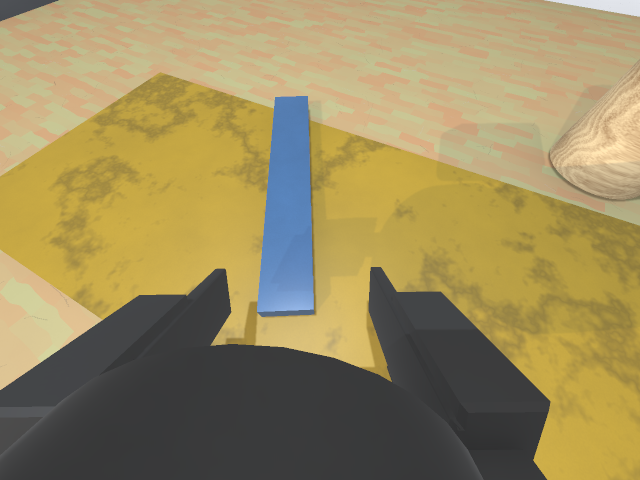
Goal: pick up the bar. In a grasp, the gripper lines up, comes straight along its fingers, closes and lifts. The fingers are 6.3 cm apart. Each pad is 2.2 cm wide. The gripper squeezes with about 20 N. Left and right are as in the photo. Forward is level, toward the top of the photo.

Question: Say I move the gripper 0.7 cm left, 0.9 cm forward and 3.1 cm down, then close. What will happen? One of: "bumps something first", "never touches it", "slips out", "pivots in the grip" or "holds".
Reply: holds

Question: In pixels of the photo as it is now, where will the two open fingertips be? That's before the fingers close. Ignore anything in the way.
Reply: [238, 290] and [347, 289]
